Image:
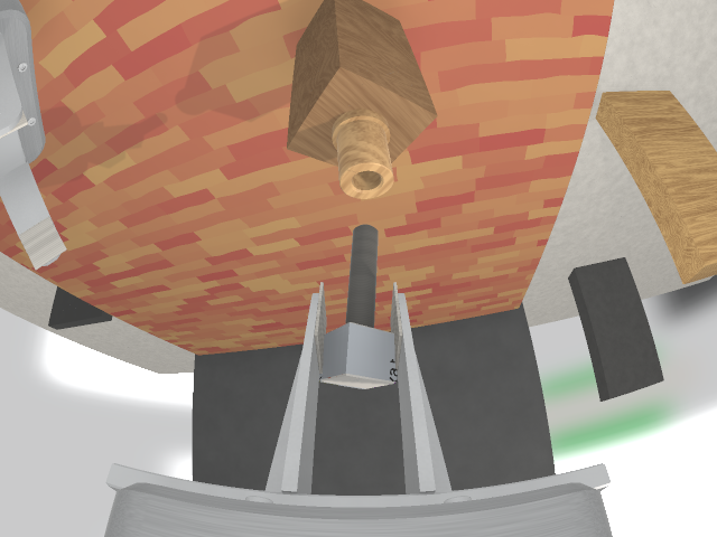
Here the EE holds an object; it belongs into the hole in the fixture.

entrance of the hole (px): [366, 182]
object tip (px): [365, 229]
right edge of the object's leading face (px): [375, 229]
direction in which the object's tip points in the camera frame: [0.06, -0.88, 0.47]
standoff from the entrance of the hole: 23 mm
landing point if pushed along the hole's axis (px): [360, 182]

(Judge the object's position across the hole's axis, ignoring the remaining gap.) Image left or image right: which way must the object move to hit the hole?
Image right

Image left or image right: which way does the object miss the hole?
Image left

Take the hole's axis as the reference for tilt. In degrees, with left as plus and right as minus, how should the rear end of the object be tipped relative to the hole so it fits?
-8°

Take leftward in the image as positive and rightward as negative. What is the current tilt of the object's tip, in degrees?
-8°
